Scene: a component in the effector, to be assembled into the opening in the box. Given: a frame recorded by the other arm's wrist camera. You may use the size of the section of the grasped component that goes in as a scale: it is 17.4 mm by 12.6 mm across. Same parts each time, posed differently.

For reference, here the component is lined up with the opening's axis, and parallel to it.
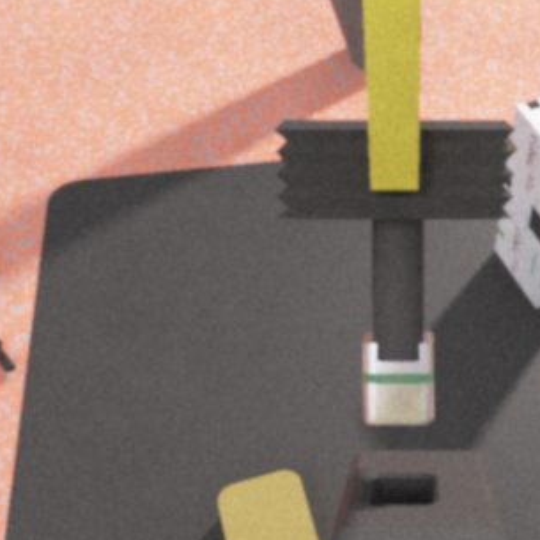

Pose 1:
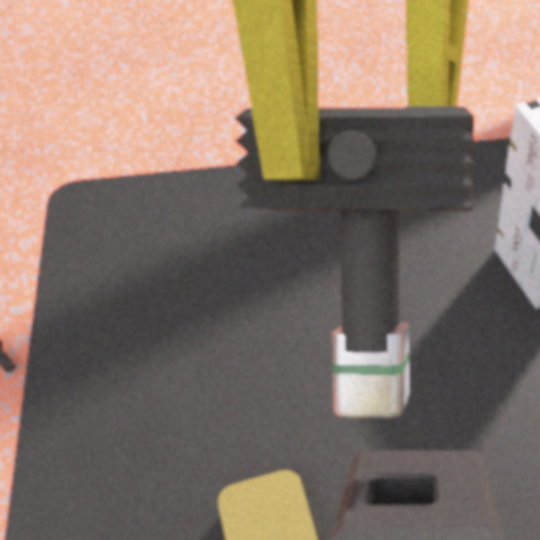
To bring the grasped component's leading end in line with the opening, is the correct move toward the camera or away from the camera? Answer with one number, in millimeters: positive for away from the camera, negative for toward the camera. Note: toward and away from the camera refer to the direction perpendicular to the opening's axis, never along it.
0.3
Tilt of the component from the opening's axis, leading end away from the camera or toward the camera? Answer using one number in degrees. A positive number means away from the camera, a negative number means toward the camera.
0
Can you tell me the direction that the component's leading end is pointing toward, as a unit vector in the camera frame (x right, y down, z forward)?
[0.00, 0.98, 0.19]

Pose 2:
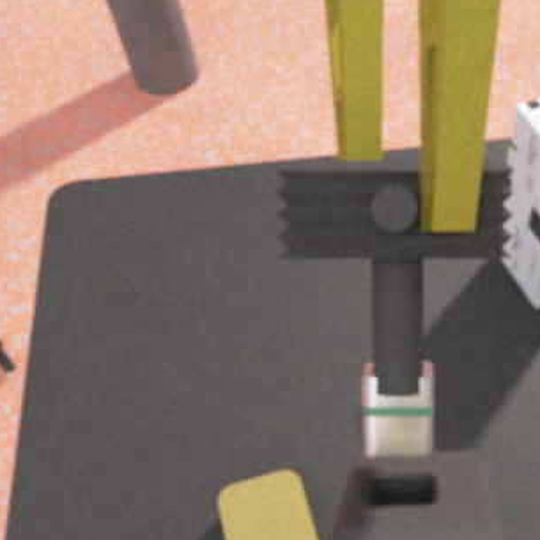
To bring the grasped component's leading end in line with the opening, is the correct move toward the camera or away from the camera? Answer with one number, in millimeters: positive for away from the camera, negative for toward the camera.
-0.1
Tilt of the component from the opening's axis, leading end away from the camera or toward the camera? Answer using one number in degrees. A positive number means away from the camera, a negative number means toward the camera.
0
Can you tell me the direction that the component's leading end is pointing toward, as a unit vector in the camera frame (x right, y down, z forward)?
[0.00, 0.98, 0.19]

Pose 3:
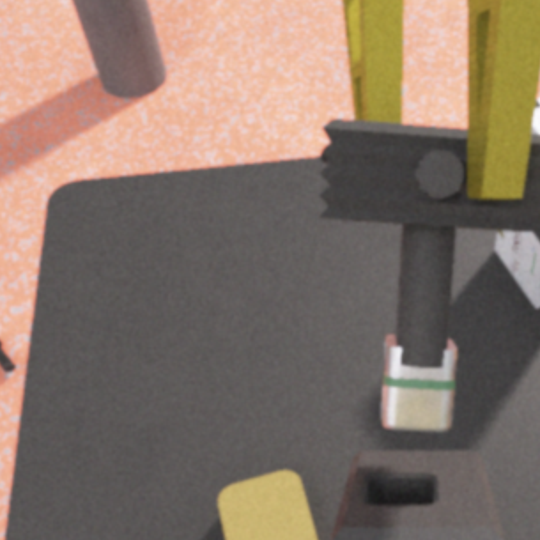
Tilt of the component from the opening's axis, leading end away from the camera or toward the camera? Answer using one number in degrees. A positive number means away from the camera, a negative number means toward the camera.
0
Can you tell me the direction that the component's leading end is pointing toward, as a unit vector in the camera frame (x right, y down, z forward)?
[-0.07, 0.98, 0.18]

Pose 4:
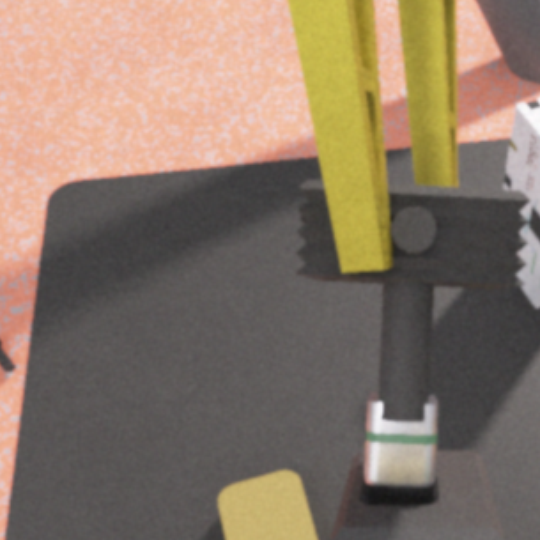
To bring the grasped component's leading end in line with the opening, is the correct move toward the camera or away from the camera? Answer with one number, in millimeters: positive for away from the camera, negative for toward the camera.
2.6
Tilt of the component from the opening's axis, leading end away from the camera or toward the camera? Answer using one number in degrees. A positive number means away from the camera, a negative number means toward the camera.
-5
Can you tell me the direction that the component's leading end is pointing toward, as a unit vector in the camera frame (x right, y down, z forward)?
[-0.05, 0.99, 0.09]

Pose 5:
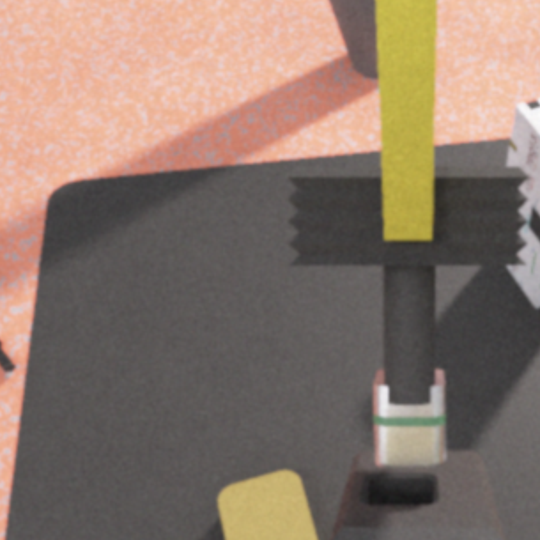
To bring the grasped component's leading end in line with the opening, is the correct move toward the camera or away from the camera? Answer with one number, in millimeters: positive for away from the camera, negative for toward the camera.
2.4
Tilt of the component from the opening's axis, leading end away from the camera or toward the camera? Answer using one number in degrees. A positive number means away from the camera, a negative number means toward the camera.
0
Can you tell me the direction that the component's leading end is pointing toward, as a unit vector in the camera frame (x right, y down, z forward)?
[0.00, 0.98, 0.19]
